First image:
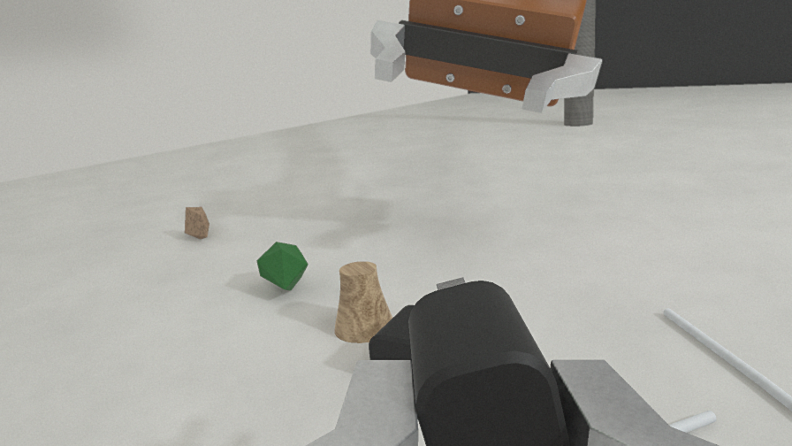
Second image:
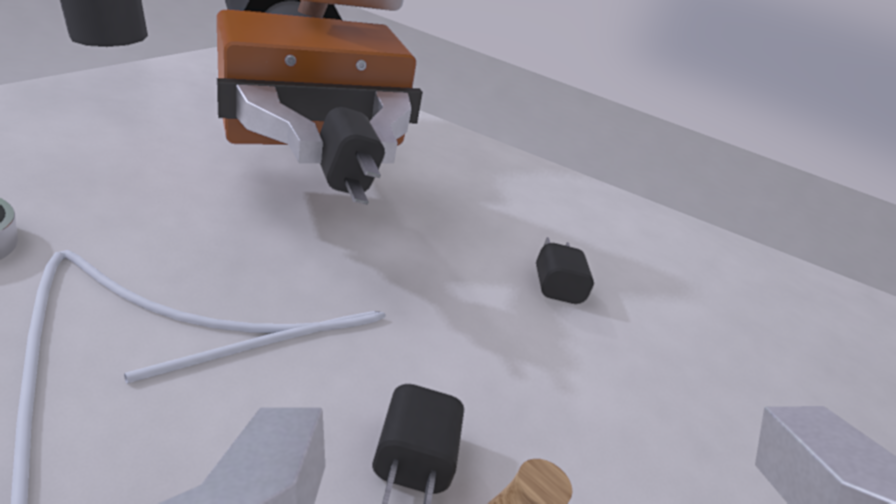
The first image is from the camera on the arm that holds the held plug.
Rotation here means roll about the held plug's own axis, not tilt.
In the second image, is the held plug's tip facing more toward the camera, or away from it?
Toward
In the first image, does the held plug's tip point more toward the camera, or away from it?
Away
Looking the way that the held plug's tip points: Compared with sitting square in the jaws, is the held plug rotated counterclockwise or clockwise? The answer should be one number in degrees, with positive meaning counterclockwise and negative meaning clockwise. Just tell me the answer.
16
